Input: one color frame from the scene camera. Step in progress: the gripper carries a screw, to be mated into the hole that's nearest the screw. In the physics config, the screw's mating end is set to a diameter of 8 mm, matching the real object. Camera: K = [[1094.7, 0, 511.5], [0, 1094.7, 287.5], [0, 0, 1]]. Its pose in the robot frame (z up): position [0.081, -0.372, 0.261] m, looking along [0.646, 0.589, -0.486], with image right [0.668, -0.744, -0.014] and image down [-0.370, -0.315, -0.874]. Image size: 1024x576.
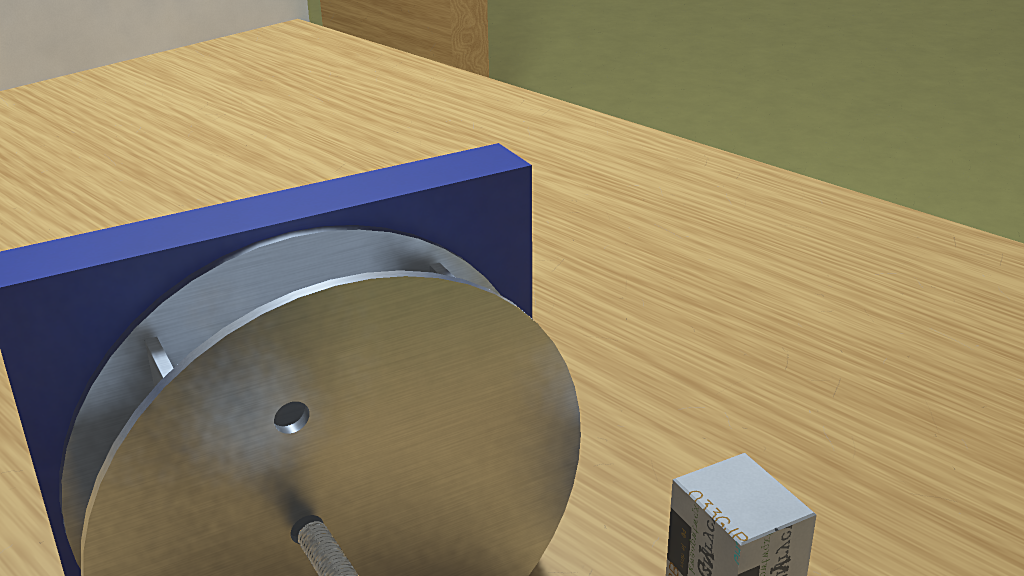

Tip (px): (311, 533)
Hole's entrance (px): (307, 529)
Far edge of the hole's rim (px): (313, 540)
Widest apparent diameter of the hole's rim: 36 px
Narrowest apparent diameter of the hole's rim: 25 px
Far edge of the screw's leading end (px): (317, 543)
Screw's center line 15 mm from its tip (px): (334, 569)
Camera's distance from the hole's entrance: 29.1 cm
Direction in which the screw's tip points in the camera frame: [-0.51, -0.41, 0.76]
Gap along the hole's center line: 3.2 mm
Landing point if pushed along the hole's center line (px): (307, 526)
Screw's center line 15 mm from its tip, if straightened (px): (333, 570)

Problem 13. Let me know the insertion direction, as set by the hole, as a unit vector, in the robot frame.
[0.33, 0.95, 0.00]

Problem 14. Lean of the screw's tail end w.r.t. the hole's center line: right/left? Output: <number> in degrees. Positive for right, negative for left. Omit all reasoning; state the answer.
2

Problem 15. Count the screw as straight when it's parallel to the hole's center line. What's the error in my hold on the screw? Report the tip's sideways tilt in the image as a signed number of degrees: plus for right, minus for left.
-2°

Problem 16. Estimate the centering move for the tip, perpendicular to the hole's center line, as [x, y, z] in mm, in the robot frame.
[-0.2, 0.1, -1.0]

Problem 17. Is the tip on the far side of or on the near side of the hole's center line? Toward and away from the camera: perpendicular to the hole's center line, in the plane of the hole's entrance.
Near side

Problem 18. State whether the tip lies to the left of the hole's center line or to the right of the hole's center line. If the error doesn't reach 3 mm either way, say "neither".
neither

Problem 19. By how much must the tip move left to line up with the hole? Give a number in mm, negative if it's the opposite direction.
0.5

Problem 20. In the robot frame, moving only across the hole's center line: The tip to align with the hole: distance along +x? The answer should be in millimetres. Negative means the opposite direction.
-0.2

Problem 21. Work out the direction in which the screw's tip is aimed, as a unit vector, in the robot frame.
[0.30, 0.95, 0.00]
